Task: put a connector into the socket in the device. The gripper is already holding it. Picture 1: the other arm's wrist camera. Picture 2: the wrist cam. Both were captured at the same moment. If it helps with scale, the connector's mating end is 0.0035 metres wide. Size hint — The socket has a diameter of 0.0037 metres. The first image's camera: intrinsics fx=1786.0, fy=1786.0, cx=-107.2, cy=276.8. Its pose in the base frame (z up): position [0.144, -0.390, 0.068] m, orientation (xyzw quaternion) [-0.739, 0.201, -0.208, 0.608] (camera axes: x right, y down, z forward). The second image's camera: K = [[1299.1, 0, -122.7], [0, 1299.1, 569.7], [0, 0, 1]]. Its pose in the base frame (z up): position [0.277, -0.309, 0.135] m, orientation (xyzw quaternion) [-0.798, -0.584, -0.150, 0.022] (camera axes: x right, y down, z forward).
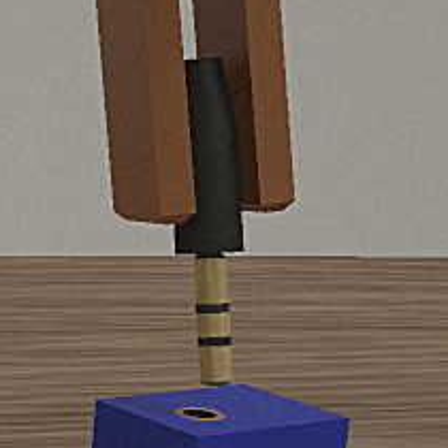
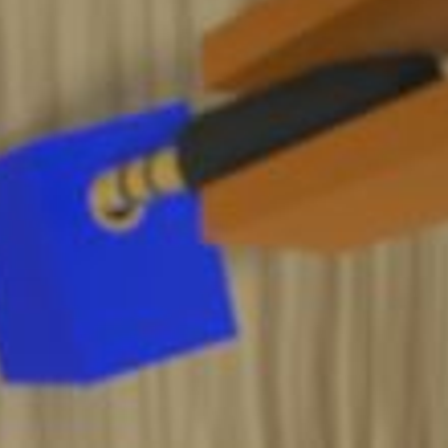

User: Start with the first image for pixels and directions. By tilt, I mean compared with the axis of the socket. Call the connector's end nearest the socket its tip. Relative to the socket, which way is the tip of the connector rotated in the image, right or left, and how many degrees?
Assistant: Right, 8 degrees
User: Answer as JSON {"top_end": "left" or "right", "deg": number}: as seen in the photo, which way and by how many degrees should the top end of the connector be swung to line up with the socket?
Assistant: {"top_end": "right", "deg": 8}
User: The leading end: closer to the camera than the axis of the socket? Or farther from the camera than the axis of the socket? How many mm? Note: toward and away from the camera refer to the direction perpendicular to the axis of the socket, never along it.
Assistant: closer, 2.7 mm
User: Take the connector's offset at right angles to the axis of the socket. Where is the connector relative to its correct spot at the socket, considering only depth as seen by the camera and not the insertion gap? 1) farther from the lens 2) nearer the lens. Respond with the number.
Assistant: 2
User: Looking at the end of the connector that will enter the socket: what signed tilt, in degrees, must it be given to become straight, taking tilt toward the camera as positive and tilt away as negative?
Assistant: -8°
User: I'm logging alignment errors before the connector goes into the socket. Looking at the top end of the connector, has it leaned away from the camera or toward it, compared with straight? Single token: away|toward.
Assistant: away
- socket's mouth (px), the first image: [199, 414]
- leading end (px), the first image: [216, 385]
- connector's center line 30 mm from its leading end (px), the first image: [201, 101]
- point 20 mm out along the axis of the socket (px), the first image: [217, 231]
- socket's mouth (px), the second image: [117, 199]
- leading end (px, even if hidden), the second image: [105, 193]
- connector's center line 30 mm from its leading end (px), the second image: [369, 105]
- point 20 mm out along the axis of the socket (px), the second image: [232, 165]
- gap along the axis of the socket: 4.0 mm
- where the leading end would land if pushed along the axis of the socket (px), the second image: [86, 199]
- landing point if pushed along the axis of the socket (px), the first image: [213, 421]
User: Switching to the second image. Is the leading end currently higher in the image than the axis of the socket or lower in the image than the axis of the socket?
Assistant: higher
